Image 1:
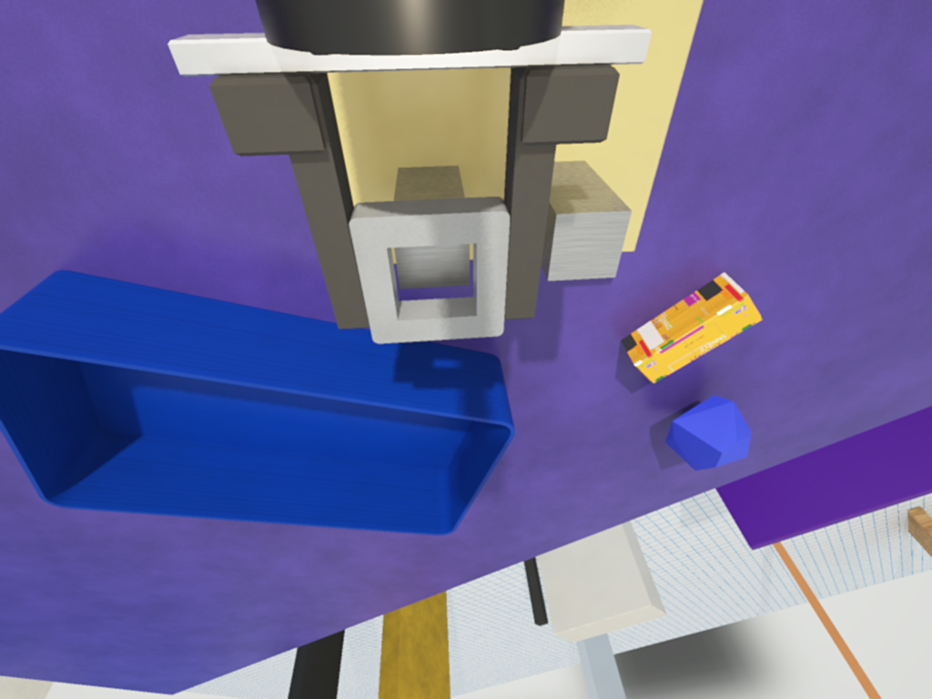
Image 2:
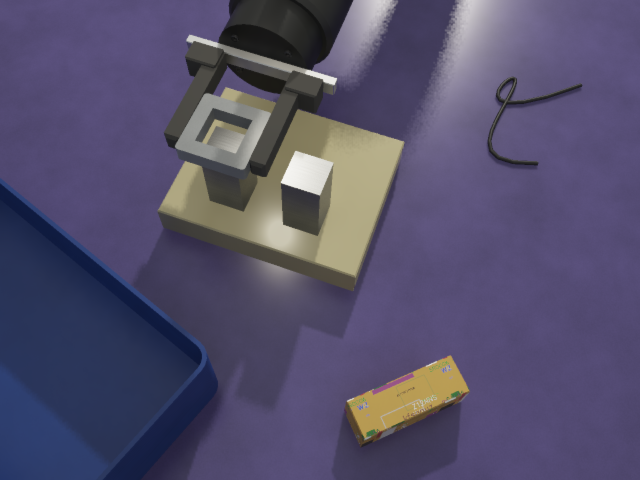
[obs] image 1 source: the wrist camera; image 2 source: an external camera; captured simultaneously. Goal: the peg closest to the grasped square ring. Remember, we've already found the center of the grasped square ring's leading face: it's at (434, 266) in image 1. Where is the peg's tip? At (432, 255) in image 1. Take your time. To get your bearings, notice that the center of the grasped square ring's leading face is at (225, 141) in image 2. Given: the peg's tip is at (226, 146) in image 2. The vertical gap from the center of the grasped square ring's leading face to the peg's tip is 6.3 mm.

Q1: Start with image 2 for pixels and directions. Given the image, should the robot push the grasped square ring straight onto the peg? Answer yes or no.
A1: Yes. It's lined up and straight, so push it straight on.
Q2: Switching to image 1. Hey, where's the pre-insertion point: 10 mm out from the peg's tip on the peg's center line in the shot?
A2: (433, 271)
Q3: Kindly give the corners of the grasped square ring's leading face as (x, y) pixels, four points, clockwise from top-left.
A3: (352, 202), (504, 195), (498, 316), (376, 323)
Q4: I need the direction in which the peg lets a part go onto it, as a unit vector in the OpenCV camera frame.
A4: [-0.08, -0.65, 0.75]
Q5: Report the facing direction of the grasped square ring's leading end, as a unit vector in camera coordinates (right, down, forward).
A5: [-0.08, -0.65, 0.75]
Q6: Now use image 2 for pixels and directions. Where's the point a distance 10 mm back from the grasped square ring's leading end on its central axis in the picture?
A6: (224, 131)
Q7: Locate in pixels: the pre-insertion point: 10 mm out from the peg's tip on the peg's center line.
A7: (224, 137)
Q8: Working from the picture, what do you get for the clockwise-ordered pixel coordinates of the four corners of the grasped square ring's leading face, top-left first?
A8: (207, 104), (272, 124), (245, 180), (176, 158)
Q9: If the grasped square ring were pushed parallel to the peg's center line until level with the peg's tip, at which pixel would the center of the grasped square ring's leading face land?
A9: (226, 147)
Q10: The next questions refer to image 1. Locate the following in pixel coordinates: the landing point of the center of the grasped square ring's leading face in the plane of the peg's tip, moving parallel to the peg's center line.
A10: (433, 256)
